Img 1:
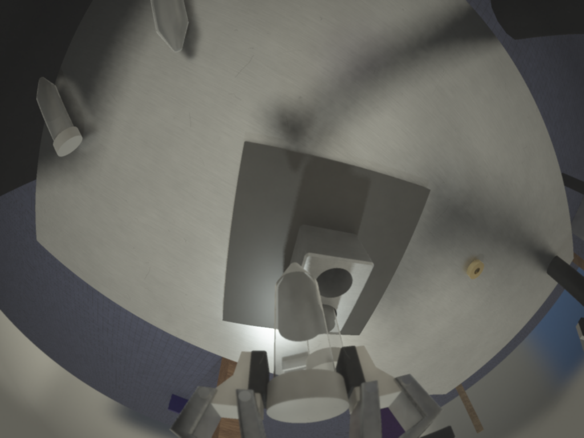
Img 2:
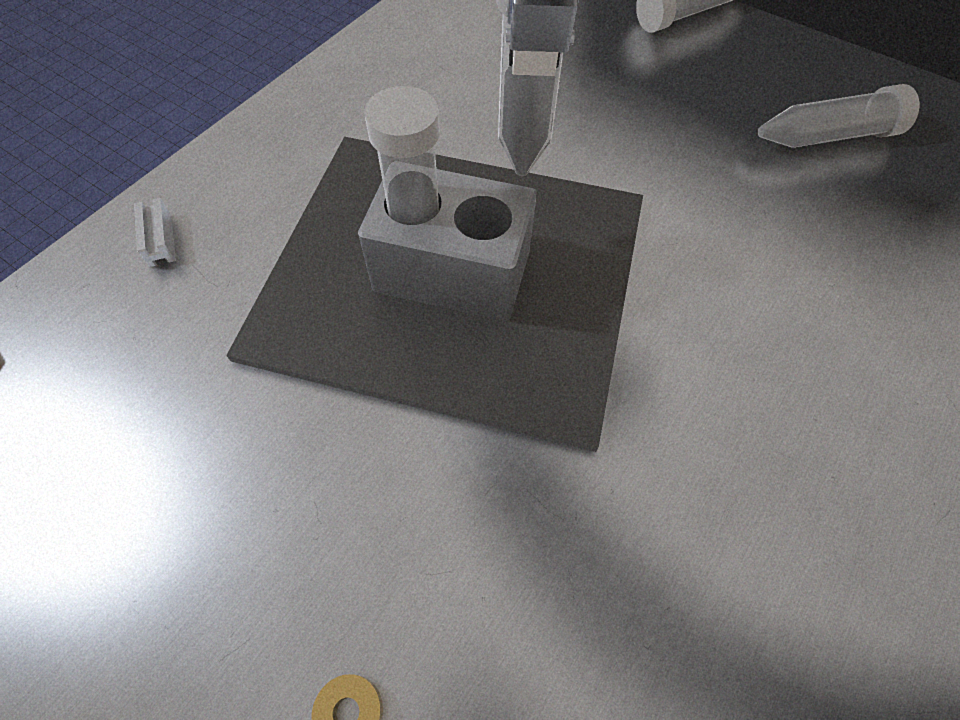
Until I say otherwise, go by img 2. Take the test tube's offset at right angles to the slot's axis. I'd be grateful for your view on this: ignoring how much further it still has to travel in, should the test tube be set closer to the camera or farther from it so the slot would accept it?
closer
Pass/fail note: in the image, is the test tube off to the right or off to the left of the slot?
Off to the right
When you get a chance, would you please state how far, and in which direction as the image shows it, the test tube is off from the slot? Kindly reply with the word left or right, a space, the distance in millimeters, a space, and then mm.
right 18 mm
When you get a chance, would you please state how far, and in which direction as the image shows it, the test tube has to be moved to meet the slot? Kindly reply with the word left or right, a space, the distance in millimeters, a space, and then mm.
left 18 mm
